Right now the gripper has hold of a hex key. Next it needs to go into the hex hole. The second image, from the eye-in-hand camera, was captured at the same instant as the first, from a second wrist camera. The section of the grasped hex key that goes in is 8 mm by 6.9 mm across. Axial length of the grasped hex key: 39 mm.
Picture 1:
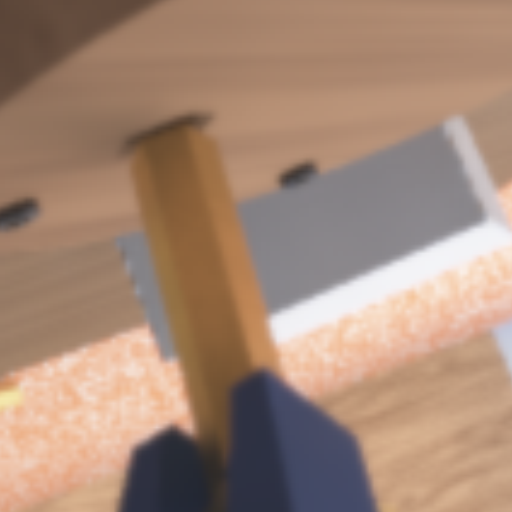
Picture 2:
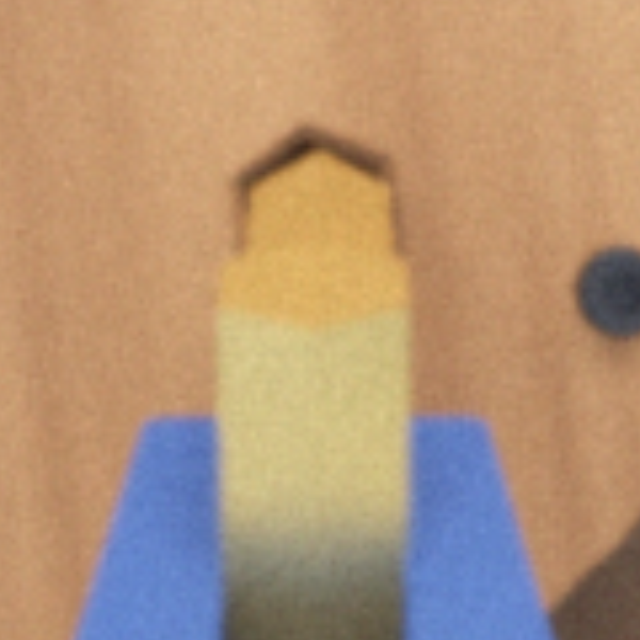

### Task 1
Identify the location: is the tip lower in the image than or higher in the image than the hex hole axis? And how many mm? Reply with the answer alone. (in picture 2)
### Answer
0.0 mm
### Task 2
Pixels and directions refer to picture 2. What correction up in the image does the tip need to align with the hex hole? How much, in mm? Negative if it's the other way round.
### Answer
0.0
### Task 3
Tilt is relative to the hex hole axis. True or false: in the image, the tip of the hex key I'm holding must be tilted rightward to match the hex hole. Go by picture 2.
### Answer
False
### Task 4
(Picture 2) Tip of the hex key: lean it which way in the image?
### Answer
Left
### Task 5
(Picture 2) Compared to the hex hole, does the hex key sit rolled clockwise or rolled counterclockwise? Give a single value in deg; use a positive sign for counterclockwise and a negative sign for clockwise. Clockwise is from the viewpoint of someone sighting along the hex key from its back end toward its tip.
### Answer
-7
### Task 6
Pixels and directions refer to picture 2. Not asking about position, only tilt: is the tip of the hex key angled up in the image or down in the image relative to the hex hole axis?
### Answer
Up
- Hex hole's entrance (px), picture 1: [166, 134]
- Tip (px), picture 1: [171, 148]
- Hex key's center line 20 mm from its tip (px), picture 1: [225, 350]
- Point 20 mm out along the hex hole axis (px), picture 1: [250, 348]
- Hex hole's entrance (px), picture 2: [317, 218]
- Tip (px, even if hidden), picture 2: [320, 221]
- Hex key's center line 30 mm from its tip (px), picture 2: [315, 515]
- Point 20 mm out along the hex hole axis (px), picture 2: [362, 239]
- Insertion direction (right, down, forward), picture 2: [-0.11, 0.12, 0.99]
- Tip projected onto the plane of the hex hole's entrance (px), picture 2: [317, 219]
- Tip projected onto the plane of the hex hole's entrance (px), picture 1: [165, 134]
